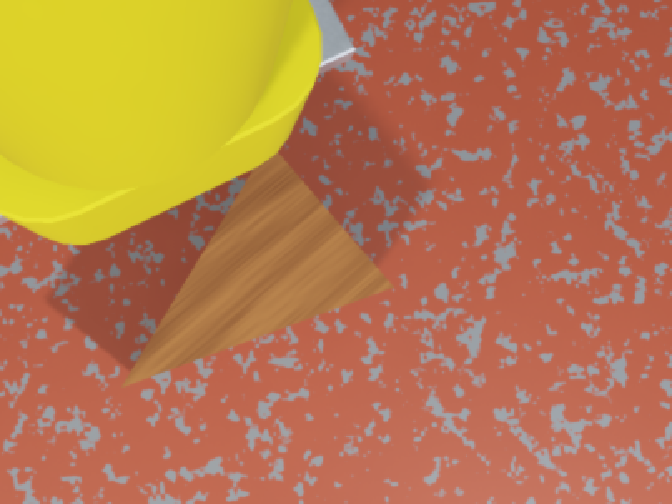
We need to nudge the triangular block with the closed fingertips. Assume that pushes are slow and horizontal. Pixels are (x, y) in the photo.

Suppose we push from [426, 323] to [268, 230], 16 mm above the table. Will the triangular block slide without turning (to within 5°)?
No

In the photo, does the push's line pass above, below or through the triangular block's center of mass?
Above it

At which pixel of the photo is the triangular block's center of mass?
[256, 275]
